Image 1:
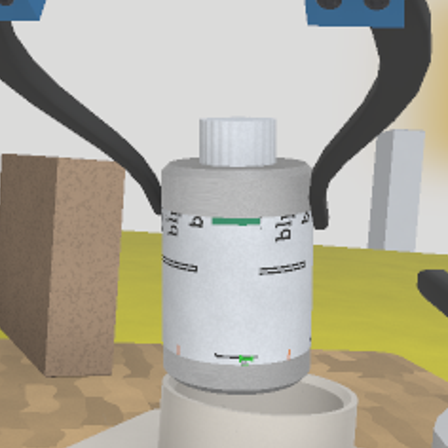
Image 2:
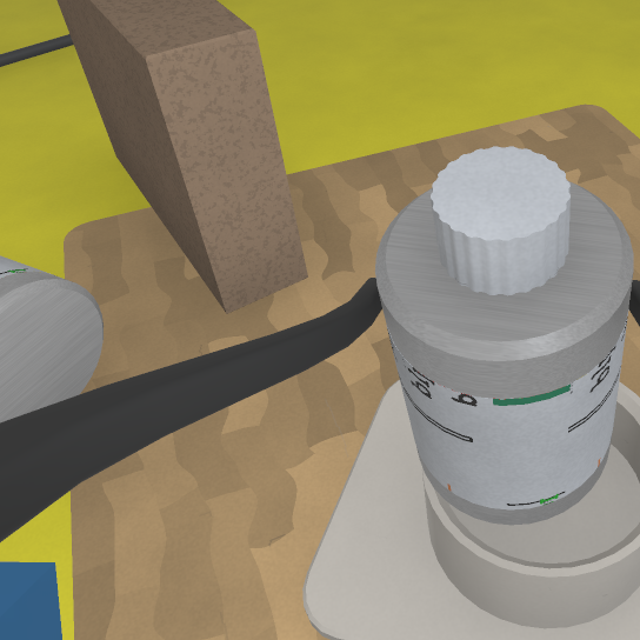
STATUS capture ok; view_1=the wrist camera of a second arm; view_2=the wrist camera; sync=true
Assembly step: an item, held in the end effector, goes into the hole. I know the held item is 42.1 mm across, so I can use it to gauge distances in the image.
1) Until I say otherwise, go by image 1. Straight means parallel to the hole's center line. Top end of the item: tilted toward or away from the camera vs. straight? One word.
toward
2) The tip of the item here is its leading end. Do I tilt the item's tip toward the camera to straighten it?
Yes.
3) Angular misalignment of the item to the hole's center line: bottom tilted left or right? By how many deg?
4 deg right
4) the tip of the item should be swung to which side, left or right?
left
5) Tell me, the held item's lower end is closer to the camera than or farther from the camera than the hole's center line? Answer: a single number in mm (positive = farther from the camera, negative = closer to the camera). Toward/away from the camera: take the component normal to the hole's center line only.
4.0
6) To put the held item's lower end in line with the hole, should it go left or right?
right
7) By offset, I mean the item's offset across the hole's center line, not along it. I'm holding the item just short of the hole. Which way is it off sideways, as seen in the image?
Left.
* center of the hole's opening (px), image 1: (258, 387)
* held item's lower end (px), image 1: (236, 370)
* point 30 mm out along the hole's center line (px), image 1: (266, 282)
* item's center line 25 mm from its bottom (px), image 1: (236, 286)
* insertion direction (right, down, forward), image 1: [-0.07, 1.00, 0.06]
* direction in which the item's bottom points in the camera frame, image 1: [0.01, 0.99, 0.16]
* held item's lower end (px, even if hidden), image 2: (513, 434)
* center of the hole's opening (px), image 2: (547, 453)
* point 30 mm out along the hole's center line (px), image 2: (553, 361)
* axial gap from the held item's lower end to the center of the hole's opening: 3.3 mm
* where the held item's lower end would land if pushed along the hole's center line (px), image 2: (513, 443)
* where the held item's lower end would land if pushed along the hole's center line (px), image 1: (235, 381)
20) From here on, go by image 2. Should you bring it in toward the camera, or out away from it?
In toward the camera
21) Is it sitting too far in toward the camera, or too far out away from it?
Too far out away from it
